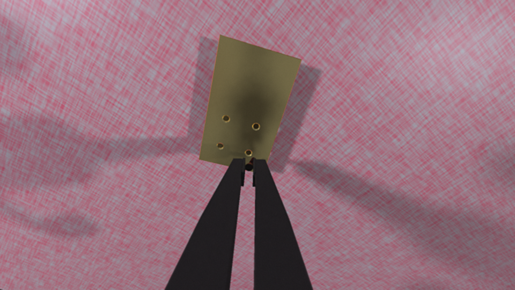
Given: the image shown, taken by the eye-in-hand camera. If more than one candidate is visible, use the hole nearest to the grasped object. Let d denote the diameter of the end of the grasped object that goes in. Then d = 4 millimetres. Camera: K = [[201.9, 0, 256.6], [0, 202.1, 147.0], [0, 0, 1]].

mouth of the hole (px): (248, 153)
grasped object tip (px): (253, 159)
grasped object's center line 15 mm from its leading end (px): (251, 163)
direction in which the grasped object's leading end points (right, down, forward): [0.12, -0.18, 0.98]
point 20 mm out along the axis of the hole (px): (247, 164)
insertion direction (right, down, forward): [0.00, -0.43, 0.90]
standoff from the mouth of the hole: 8 mm
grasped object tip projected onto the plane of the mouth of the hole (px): (253, 155)
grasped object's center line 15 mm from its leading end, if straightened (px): (253, 168)

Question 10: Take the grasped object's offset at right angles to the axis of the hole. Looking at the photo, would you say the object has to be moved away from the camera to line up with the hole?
No

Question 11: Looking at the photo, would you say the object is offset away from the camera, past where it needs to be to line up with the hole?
Yes

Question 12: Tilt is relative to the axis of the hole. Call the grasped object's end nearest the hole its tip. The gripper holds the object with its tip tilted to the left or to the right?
The tip is tilted to the right.

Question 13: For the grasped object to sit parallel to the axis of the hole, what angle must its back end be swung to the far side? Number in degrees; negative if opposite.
14.8

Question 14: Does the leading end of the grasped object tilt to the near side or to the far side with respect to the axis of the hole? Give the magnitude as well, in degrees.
14.8 degrees to the far side
